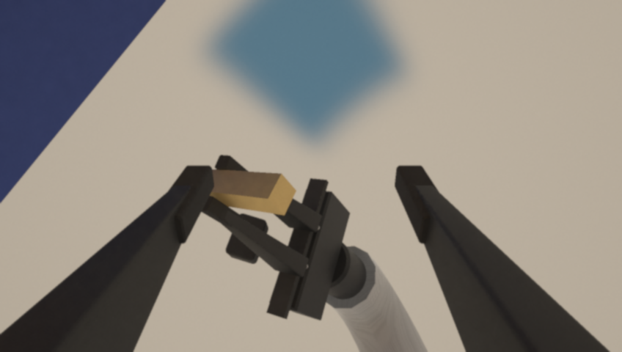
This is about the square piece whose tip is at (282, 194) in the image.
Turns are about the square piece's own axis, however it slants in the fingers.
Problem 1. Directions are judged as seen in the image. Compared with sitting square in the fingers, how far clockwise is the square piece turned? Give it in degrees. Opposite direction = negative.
+8.5
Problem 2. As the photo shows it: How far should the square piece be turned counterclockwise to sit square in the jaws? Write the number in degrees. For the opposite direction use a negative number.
+8.5
